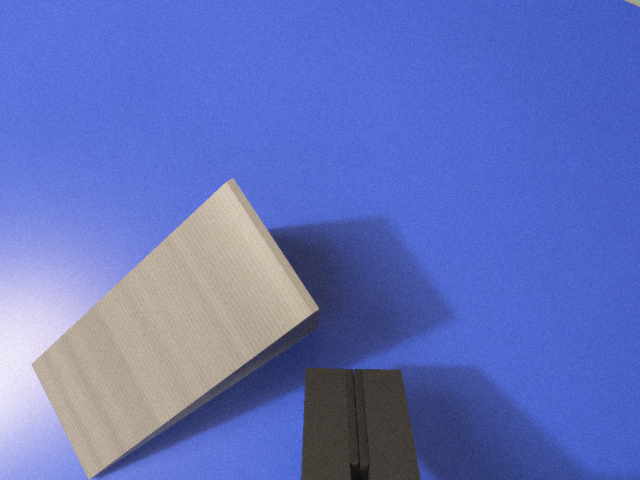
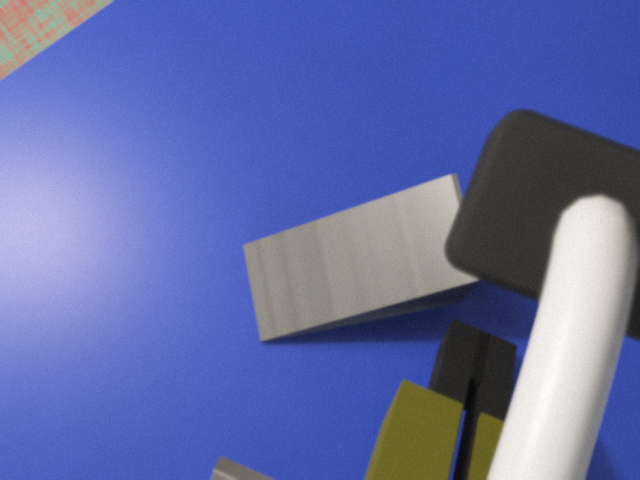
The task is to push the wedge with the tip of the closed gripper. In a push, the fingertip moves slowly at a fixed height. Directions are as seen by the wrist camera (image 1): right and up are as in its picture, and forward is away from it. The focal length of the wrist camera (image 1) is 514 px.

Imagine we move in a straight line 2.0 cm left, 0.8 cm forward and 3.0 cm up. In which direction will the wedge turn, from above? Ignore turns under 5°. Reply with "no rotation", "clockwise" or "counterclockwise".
counterclockwise
